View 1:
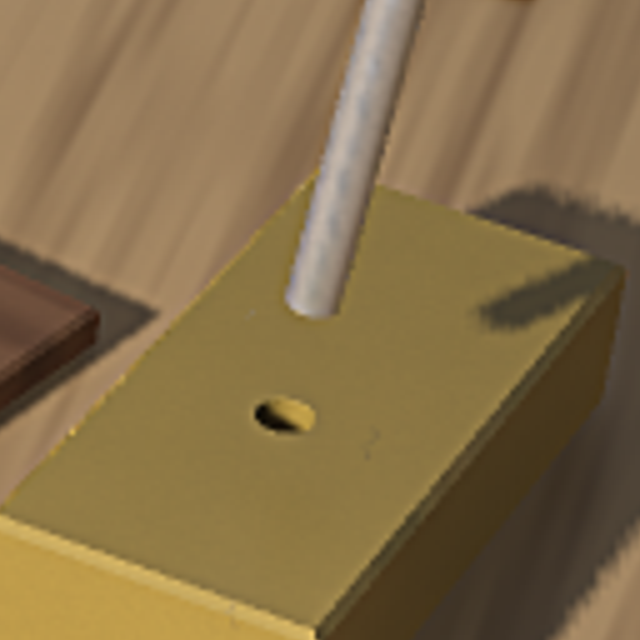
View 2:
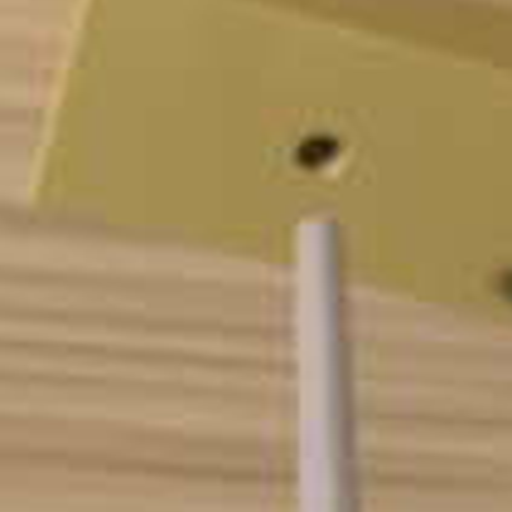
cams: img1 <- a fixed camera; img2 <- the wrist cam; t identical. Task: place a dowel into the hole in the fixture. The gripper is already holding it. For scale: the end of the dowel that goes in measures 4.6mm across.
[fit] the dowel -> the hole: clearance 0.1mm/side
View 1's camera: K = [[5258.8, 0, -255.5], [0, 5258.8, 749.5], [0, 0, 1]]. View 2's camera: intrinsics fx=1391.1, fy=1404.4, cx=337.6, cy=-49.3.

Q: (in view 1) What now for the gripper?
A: Swing the dowel's rear end 6 deg to the left, pivoting on its leading end. Shift the dowel 0.8 mm to the left. Then guide it straight in.

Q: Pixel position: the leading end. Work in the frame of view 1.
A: (312, 304)

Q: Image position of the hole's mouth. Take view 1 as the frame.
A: (284, 415)

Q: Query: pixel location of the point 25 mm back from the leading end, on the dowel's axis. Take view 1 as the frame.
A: (385, 39)

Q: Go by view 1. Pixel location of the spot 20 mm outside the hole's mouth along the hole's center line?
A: (316, 208)

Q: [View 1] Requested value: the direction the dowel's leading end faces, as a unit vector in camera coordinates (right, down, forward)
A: [-0.16, 0.78, 0.60]

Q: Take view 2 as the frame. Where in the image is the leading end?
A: (321, 232)

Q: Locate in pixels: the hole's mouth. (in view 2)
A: (320, 155)

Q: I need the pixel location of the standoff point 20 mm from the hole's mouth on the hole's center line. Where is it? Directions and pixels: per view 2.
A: (321, 290)

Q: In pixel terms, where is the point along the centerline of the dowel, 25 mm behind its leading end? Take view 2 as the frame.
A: (328, 462)

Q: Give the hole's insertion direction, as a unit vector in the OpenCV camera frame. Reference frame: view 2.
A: [-0.02, -0.45, 0.89]

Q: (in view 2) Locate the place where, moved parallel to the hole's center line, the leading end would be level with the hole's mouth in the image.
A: (320, 162)

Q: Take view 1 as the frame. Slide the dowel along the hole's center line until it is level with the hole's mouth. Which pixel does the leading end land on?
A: (294, 417)
